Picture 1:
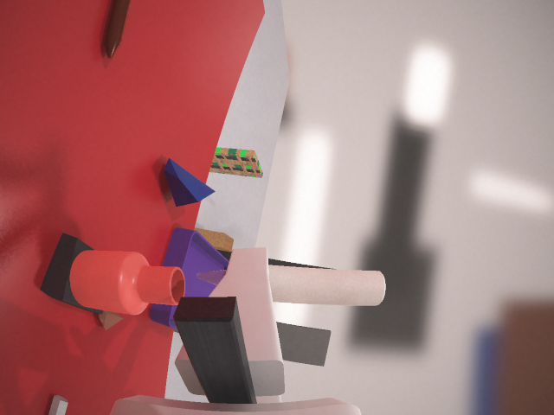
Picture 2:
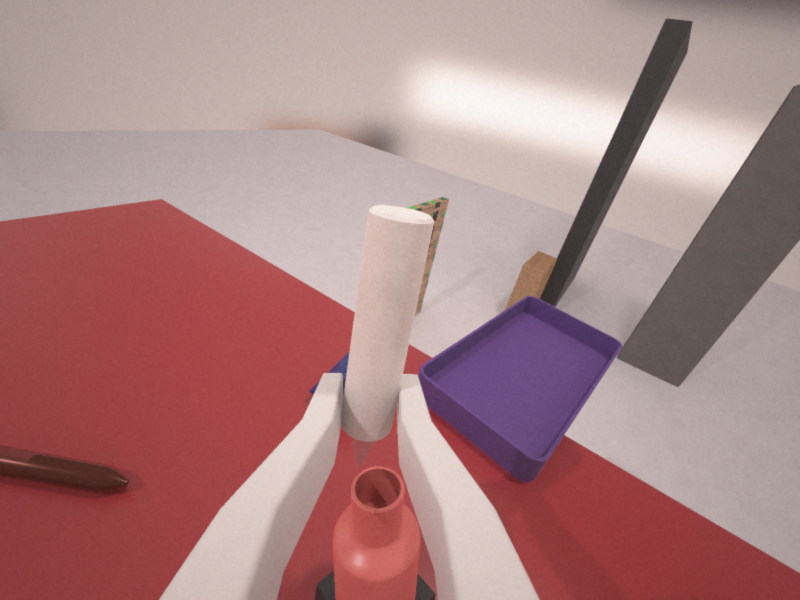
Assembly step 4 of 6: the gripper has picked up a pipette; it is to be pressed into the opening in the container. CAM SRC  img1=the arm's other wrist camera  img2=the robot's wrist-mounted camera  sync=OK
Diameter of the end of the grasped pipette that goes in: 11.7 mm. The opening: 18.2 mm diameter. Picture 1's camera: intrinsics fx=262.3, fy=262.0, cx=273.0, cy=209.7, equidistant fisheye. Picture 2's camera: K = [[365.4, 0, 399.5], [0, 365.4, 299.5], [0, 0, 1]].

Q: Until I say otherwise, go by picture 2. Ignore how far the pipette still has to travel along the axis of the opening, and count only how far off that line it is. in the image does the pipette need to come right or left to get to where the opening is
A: right
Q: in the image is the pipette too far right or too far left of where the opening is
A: too far left
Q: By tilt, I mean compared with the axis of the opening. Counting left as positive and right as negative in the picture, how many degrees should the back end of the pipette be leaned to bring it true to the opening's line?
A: 7°
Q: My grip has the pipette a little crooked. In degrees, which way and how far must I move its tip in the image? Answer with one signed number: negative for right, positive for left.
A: -7°
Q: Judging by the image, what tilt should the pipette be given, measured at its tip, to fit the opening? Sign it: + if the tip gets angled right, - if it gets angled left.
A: 7°
